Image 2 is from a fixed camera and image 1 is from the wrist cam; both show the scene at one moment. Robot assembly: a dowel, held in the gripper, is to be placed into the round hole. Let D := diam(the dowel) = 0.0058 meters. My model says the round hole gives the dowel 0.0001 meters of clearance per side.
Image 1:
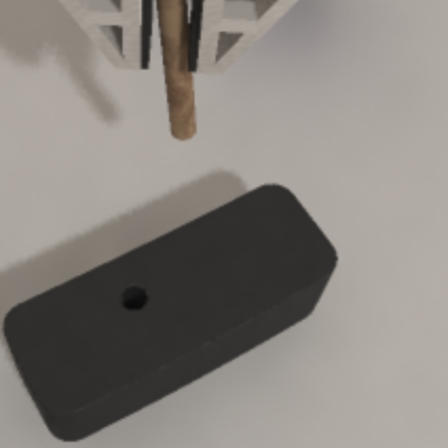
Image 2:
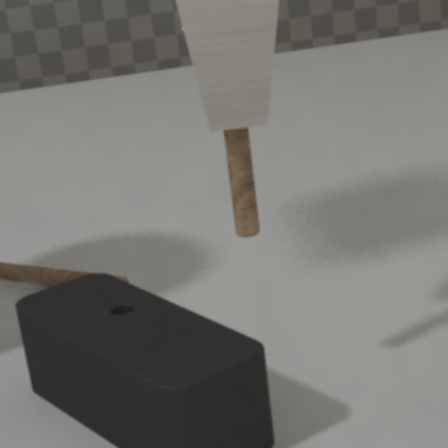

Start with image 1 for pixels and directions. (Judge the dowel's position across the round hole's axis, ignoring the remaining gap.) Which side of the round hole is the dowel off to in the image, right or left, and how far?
Right, 9 mm
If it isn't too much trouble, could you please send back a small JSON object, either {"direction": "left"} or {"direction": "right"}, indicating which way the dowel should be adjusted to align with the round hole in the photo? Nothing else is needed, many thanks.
{"direction": "left"}
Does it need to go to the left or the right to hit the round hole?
left
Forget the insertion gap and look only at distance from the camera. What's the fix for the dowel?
Move it toward the camera.
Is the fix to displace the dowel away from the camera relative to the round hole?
No
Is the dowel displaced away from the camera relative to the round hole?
Yes
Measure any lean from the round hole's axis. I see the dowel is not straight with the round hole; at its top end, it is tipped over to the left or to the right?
It is tipped to the left.
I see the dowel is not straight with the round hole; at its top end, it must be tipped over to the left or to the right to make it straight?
It must be tipped to the right.
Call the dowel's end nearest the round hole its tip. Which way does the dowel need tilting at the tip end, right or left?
Left
